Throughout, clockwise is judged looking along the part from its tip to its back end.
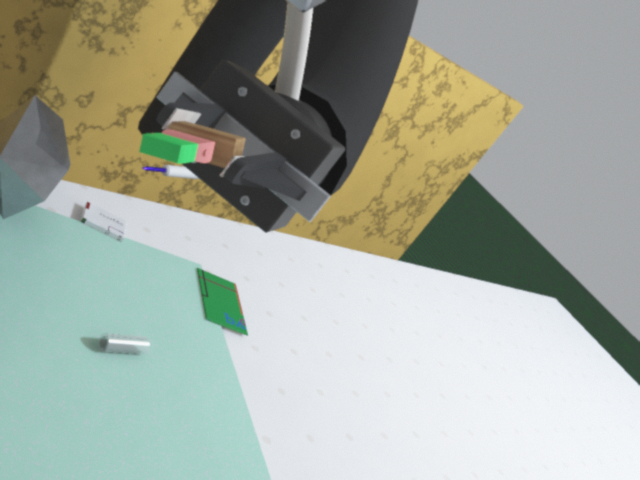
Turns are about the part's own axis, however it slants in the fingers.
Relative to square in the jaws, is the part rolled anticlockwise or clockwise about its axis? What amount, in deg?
22.8° anticlockwise
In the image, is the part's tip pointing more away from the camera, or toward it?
toward
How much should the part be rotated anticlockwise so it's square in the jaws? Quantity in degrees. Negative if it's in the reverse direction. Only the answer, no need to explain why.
-22.8
